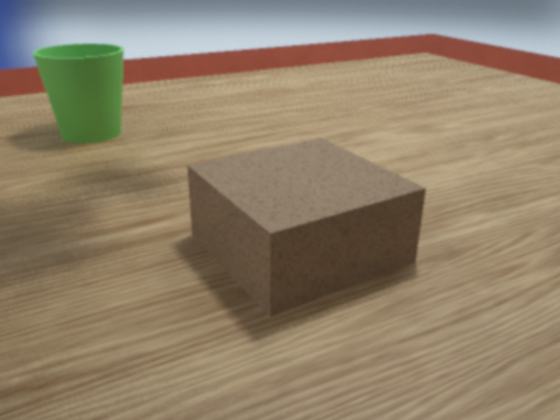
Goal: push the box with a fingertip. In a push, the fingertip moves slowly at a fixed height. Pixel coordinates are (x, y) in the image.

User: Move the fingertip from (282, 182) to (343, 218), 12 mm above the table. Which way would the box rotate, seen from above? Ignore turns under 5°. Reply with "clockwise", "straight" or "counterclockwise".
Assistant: clockwise
